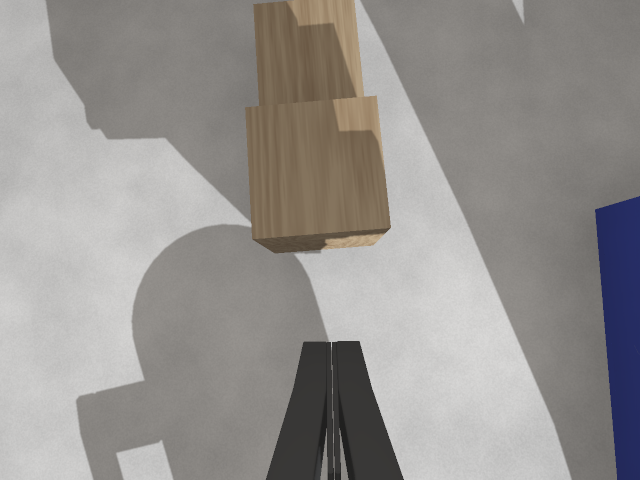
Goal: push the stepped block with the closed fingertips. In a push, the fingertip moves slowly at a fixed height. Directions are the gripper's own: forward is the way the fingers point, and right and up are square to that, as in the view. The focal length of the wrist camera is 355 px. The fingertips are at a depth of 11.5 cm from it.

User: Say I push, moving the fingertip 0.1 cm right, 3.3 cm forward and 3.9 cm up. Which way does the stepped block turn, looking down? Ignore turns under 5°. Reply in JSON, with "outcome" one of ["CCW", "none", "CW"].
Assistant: {"outcome": "none"}

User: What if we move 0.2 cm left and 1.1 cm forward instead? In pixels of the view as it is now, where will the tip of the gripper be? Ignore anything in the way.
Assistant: (325, 332)

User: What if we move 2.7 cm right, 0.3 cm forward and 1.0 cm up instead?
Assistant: (416, 329)

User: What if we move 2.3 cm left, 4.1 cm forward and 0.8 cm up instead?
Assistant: (274, 263)
